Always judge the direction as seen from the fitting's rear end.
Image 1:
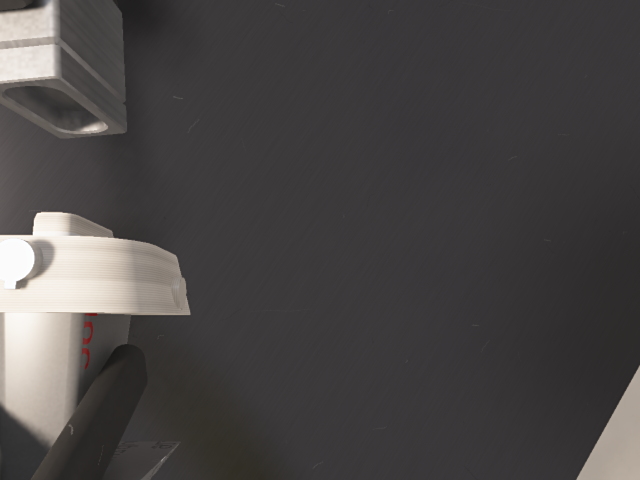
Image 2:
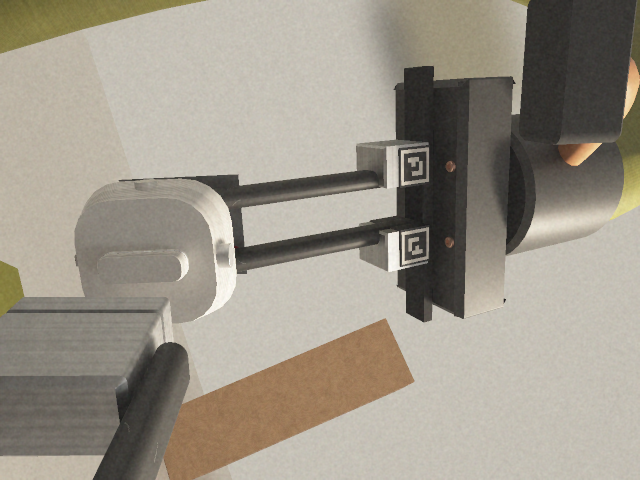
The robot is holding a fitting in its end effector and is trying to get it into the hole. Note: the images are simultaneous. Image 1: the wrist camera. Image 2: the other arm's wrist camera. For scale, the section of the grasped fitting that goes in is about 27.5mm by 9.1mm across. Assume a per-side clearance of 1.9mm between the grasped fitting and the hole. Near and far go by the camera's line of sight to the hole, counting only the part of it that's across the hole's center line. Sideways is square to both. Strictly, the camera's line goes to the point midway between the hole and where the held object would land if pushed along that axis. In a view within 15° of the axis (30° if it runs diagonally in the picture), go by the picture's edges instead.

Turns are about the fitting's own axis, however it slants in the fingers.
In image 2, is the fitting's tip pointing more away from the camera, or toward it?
toward
